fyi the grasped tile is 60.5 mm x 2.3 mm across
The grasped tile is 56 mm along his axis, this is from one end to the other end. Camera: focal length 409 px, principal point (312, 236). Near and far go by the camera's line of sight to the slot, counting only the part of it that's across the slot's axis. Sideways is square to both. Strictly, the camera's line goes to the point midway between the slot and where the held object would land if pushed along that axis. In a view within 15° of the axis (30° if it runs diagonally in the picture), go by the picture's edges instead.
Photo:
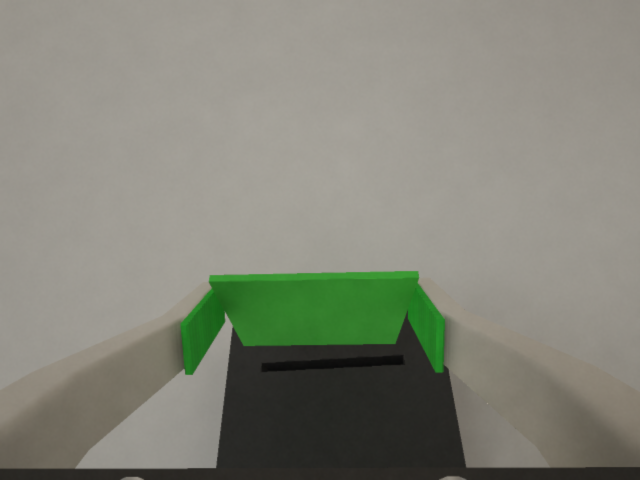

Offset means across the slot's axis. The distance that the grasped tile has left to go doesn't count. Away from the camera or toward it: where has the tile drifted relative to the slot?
Away from it
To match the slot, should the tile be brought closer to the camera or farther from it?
Closer
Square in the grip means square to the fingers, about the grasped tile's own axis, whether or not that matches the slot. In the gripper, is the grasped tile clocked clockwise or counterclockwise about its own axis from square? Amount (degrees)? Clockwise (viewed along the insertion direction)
0°
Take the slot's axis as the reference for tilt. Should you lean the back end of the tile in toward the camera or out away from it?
away
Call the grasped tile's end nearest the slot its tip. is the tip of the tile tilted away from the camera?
yes
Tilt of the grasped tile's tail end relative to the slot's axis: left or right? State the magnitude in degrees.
7° right
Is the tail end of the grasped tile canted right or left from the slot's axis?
Right
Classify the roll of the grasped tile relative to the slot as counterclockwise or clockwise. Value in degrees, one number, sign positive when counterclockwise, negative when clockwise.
0
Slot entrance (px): (330, 363)
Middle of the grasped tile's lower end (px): (318, 342)
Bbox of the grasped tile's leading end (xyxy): [244, 338, 394, 346]
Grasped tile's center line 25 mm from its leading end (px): (316, 317)
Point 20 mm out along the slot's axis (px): (323, 348)
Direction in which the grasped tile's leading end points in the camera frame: [0.04, 0.56, 0.83]
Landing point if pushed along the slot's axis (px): (325, 355)
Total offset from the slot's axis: 4.0 mm
